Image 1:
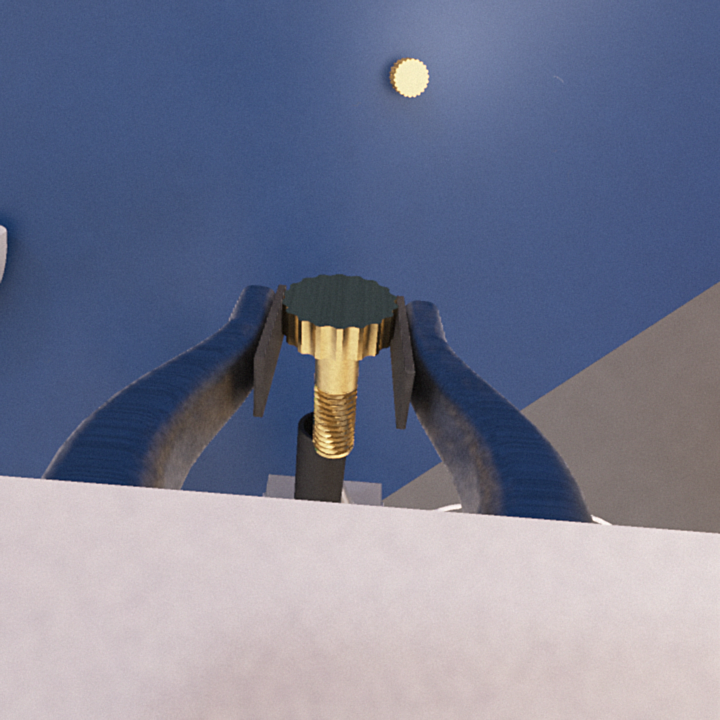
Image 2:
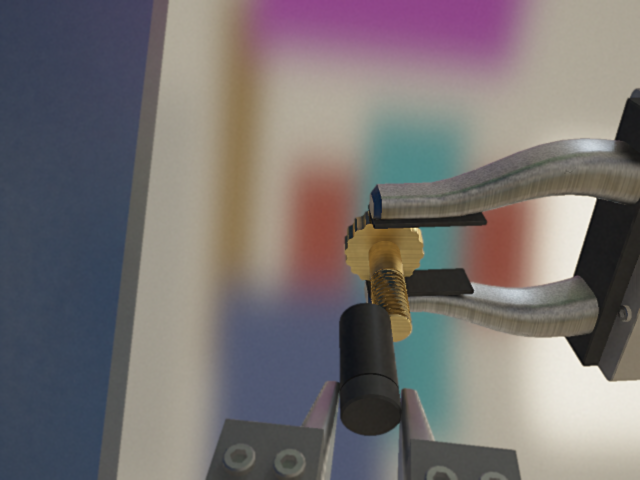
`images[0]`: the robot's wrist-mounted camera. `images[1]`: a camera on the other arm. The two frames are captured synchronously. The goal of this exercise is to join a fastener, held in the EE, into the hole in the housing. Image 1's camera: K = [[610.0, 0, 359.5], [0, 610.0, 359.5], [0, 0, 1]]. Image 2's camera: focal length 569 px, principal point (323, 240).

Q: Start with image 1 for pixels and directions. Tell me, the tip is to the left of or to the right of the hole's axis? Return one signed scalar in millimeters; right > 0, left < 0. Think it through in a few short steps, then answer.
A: Tip at (333, 445), hole at (323, 425)
Gap along the axis ≈ 0.3 mm
Pushed straight in, it lands at (333, 446)
Its miss has a component of 11.2 px right
Scale that way ≈ 4.06 px/mm
Offset = 11.2 / 4.06 = 2.8 mm
Final answer: 2.8

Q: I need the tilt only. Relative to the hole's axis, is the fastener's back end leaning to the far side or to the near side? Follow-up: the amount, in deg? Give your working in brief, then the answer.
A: If it were straight, the fastener would be seen about 48° from end-on
It's seen about 48° from end-on
Its back end leans 48 - 48 = 0°
Final answer: 0°

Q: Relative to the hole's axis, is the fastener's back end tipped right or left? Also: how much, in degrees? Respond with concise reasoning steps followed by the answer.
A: Tip at (333, 445)
30 mm back along its center line: (338, 339)
If it were straight, that would be at (343, 340)
The difference has a component of 5.3 px left
At about 4.67 px/mm, that's 5.3 / 4.67 = 1.1 mm
Its back end leans asin(1.1 / 30) = 2° that way, so its tip points right
Final answer: 2° left

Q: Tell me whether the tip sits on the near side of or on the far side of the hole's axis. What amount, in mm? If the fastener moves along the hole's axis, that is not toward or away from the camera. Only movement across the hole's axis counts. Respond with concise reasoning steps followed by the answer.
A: Image 1: tip at (333, 445), hole at (323, 425)
Image 2: tip at (393, 329), hole at (364, 321)
Let g be the gap along the axis, d the offset away from image 1's camera, and s the offset to the right in image 1
s ≈ 2.8 mm
In image 1 it looks -4.6 mm out along the axis: 0.77 g + 0.64 d - 0.01 s = -4.6
In image 2 it looks 7.1 mm across the axis (right is positive): -1.0 d - 0.1 s = 7.1
Solving: g = 0.2 mm, d = -7.4 mm
Final answer: 7.4 mm to the near side
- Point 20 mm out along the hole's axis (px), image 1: (329, 359)
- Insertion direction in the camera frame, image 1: [-0.10, 0.83, 0.55]
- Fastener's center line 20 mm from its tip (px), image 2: (387, 280)
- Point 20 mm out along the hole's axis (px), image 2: (361, 274)
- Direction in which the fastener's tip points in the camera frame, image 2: [-0.02, 0.58, -0.82]
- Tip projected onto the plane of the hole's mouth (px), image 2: (393, 330)

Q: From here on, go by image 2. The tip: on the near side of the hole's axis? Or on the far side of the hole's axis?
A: Far side

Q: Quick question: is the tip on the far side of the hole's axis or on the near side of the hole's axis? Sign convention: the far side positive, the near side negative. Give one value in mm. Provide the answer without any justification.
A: 3.7
